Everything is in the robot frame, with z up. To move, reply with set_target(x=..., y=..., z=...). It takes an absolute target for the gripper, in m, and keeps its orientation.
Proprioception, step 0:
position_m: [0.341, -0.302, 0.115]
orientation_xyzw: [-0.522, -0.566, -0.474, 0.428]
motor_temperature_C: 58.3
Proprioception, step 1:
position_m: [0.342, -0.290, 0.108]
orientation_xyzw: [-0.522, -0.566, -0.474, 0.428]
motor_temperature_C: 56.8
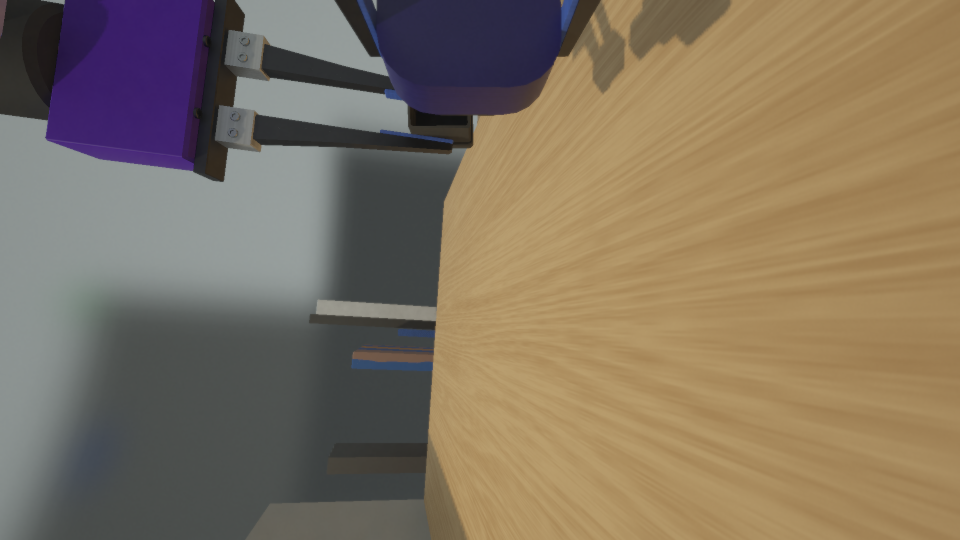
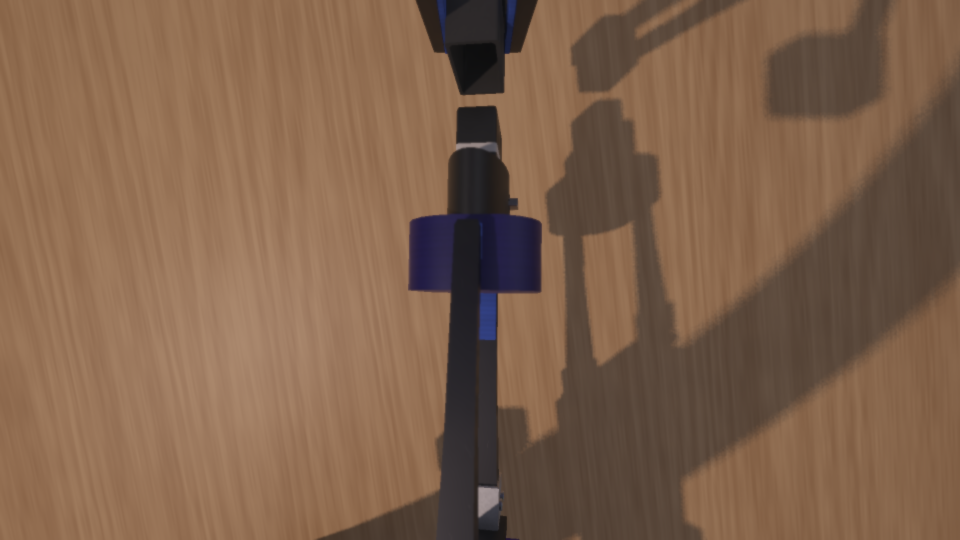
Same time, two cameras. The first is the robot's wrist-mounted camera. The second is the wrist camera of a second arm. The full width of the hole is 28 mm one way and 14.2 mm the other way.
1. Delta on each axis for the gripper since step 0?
[0.001, 0.012, -0.007]
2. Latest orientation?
[-0.522, -0.566, -0.474, 0.428]
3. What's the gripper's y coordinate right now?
-0.290
